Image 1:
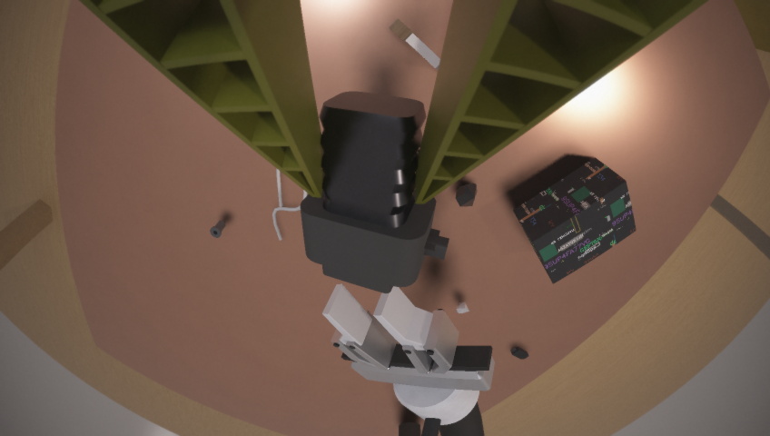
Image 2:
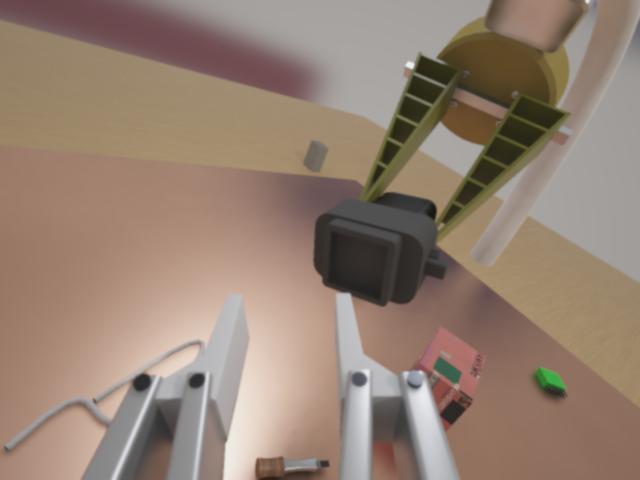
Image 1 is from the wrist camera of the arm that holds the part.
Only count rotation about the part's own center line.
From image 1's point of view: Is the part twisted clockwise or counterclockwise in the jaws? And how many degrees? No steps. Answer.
17 degrees clockwise
